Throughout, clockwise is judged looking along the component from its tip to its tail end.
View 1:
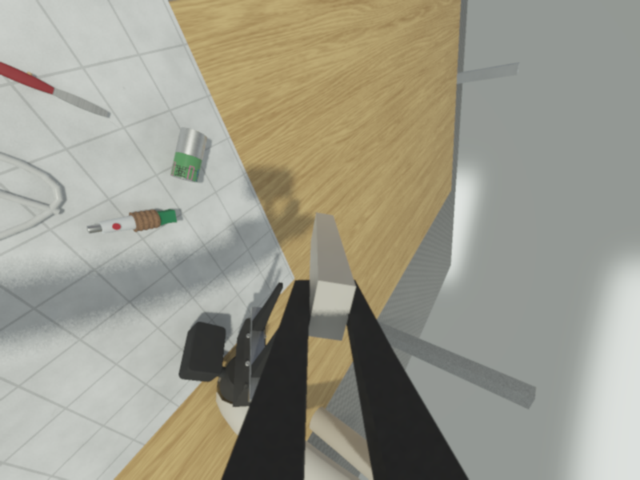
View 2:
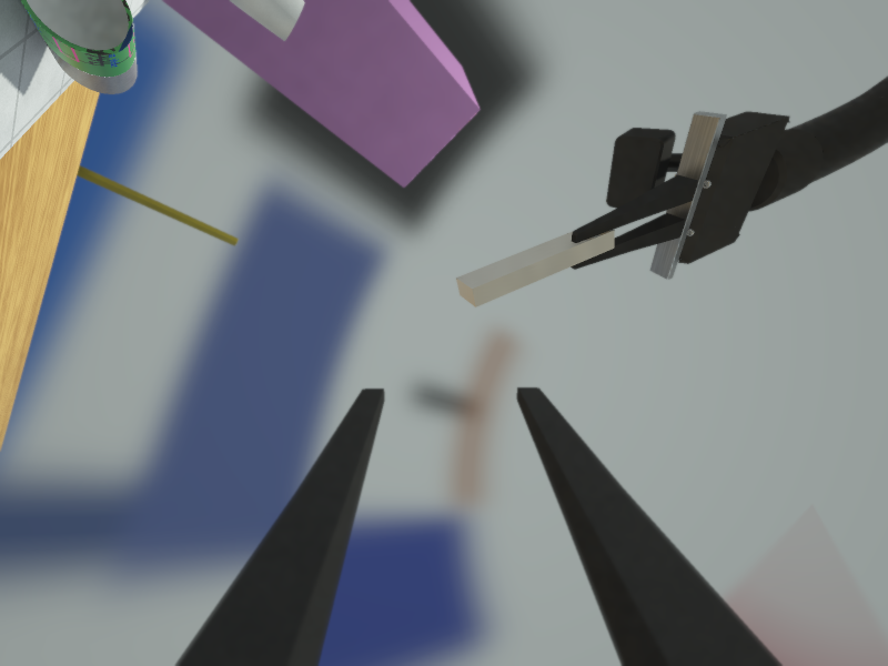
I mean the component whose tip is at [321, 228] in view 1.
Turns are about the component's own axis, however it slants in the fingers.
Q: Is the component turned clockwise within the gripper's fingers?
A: No
